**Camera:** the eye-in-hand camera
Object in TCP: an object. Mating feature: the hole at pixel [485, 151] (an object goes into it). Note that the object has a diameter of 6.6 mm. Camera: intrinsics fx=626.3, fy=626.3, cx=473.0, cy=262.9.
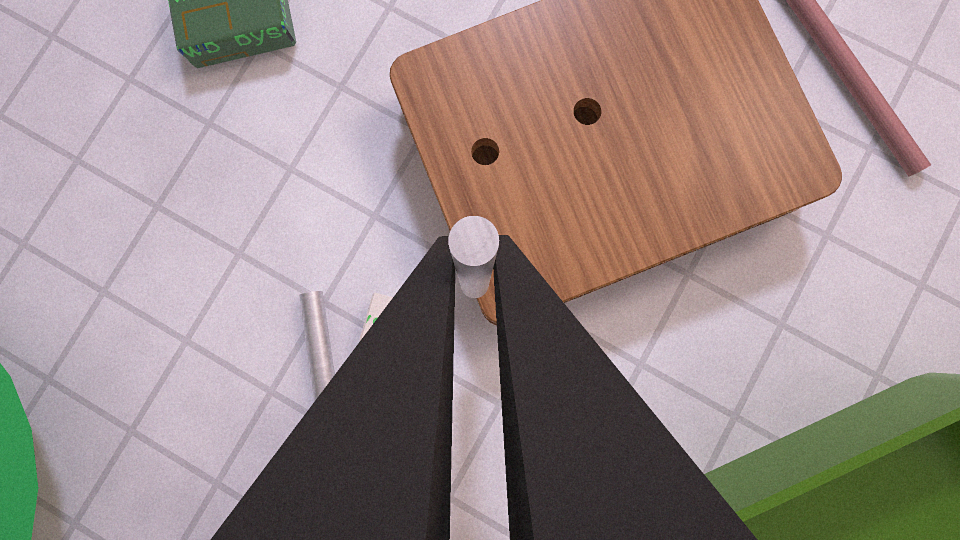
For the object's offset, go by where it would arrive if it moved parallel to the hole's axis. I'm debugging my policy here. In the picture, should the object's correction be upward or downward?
Upward

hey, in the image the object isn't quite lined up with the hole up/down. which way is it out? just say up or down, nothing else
down

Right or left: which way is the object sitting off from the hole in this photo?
left

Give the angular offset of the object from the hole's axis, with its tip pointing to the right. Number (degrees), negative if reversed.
-1

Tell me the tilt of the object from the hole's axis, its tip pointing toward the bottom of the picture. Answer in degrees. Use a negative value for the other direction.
-1

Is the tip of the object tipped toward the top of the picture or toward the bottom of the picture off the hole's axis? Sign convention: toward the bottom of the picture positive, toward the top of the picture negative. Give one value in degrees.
-1

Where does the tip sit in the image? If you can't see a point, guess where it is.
(474, 284)

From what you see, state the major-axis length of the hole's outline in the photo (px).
28

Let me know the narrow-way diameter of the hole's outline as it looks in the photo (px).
27

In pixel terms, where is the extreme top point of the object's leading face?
(474, 270)

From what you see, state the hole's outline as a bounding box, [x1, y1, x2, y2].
[471, 137, 499, 165]

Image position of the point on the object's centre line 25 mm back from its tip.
(474, 273)

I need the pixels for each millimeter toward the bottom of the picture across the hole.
3.7

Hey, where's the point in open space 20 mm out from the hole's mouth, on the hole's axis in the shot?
(484, 124)

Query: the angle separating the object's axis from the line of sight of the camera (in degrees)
5

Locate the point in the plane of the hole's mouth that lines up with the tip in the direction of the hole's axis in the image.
(475, 287)

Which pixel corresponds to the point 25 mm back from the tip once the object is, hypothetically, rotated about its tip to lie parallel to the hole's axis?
(471, 272)
